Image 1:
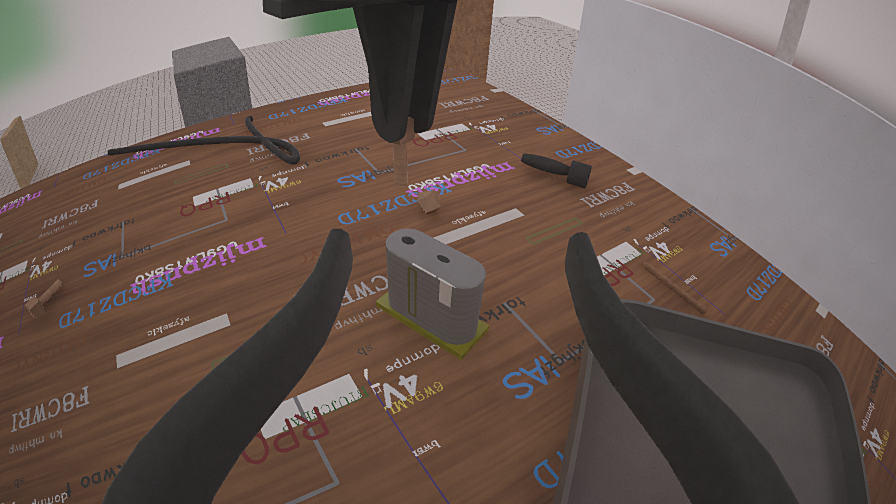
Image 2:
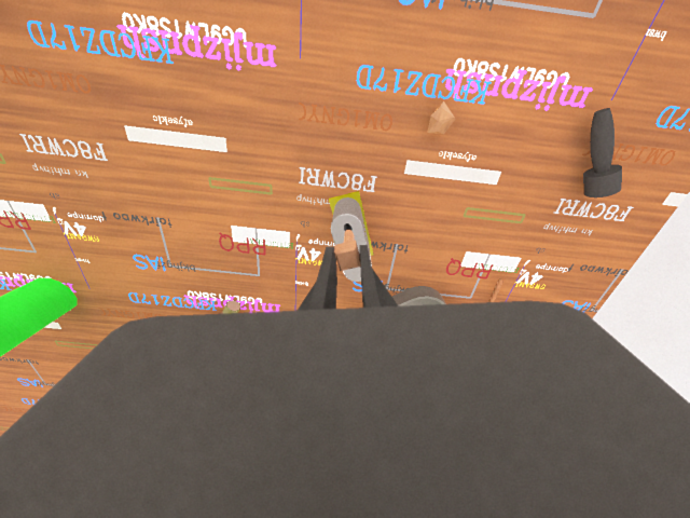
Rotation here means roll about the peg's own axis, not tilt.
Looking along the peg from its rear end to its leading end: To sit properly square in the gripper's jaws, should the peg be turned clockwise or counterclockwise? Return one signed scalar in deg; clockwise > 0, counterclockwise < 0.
+11
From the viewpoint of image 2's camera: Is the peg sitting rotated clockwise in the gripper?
No
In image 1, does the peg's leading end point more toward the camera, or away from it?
Away
